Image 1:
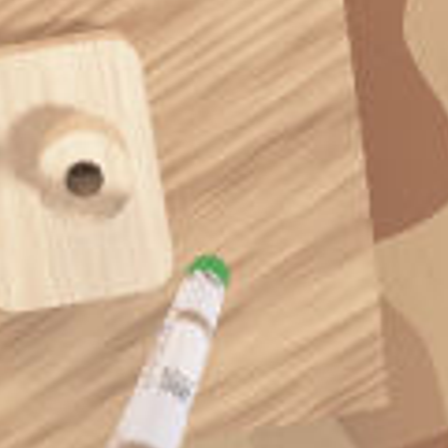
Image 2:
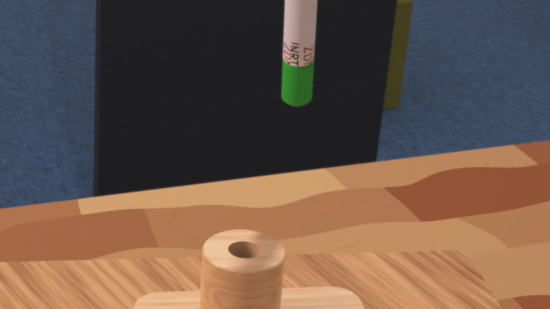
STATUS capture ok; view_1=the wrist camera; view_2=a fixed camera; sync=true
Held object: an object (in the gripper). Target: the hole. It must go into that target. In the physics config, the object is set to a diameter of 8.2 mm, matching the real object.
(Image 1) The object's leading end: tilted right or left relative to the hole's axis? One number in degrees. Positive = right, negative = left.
11.8
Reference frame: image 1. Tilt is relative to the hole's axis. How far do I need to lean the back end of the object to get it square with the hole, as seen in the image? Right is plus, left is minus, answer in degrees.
11.8°
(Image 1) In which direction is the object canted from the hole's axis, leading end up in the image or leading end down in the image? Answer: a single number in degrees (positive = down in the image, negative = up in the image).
2.9
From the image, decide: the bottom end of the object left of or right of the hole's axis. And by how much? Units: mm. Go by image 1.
right, 24.4 mm
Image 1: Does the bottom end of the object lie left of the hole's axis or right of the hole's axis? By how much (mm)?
right, 24.4 mm
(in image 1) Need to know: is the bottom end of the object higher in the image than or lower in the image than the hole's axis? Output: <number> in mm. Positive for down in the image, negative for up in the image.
11.4
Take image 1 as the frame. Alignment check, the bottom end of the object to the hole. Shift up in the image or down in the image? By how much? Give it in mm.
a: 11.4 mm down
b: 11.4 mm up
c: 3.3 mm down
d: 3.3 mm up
b
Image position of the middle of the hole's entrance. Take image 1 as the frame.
[84, 179]
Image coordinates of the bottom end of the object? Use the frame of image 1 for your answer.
[208, 273]
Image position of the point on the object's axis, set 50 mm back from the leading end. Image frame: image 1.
[179, 354]
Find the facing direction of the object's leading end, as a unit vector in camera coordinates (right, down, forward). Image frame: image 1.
[0.21, -0.18, 0.96]
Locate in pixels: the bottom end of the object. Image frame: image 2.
[296, 99]
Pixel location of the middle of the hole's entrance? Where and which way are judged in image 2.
[244, 249]
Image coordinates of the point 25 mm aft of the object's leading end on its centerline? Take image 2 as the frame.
[300, 21]
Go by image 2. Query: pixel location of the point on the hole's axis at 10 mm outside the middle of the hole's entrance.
[246, 217]
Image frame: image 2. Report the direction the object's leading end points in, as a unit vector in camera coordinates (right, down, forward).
[-0.03, 0.78, 0.62]
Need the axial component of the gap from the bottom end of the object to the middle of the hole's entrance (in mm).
33.8 mm
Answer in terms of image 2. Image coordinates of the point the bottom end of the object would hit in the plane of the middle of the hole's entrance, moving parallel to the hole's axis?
[286, 207]
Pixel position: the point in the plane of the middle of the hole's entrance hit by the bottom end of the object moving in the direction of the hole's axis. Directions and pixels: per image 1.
[192, 227]
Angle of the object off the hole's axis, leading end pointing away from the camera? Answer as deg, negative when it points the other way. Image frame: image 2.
11.9
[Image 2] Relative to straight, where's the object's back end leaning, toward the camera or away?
It's leaning toward the camera.
